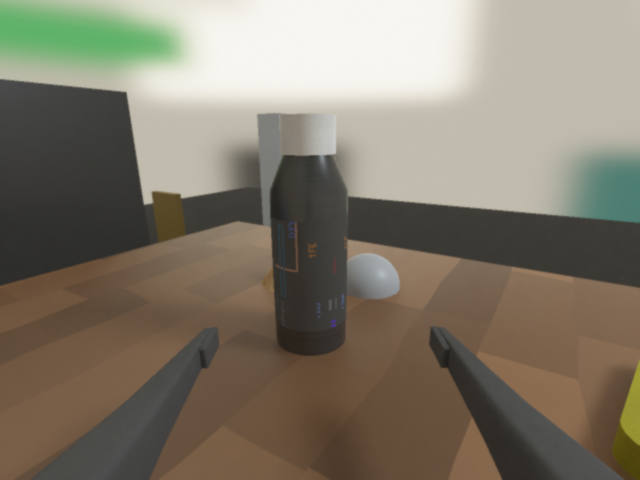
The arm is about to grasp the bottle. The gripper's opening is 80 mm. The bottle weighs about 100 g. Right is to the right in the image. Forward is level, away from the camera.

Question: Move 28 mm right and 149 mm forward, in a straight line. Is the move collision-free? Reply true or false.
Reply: false

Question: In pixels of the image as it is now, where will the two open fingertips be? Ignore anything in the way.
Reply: (306, 232) and (407, 232)
